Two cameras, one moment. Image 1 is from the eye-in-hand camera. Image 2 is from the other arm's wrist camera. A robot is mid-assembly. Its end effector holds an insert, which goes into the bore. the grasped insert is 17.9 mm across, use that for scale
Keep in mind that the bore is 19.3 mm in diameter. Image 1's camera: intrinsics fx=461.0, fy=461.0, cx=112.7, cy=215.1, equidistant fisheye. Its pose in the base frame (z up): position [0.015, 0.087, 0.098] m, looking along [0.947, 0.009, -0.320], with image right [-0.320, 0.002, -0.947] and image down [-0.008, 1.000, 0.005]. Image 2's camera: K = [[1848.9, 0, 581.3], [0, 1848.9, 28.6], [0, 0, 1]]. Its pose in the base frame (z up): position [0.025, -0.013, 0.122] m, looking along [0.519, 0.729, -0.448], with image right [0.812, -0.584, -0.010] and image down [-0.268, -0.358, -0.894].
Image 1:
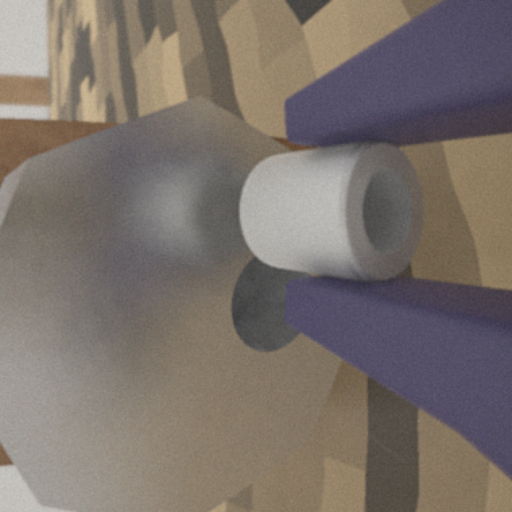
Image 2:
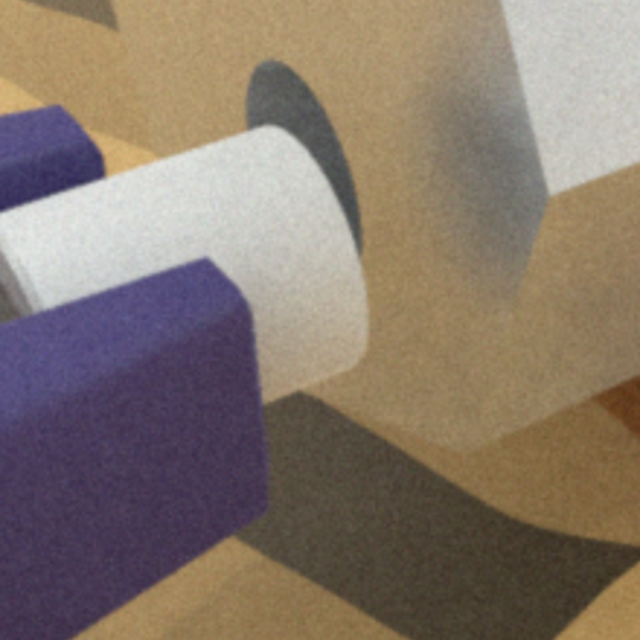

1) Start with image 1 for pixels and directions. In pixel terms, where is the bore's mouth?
(275, 300)
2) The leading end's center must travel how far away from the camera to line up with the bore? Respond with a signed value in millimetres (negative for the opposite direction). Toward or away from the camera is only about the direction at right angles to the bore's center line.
+7
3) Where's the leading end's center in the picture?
(285, 211)
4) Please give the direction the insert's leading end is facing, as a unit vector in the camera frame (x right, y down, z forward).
[-0.32, -0.01, 0.95]
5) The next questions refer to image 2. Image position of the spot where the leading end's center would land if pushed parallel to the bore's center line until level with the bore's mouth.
(401, 211)
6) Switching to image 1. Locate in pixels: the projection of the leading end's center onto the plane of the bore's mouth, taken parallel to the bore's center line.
(256, 211)
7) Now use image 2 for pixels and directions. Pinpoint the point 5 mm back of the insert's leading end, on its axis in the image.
(239, 272)
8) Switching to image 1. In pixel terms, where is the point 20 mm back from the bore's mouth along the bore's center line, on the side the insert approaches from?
(357, 321)
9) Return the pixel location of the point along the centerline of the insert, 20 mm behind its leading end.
(384, 211)
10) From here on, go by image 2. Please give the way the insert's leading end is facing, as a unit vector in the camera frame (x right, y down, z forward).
[0.81, -0.27, 0.52]
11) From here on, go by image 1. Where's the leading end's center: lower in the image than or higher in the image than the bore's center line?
higher
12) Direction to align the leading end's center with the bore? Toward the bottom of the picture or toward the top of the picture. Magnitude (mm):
down, 15 mm
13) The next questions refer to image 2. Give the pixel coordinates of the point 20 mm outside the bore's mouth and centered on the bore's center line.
(61, 259)
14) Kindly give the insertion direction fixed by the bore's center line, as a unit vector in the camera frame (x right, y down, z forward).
[0.81, -0.27, 0.52]
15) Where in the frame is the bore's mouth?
(301, 175)
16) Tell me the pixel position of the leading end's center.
(303, 248)
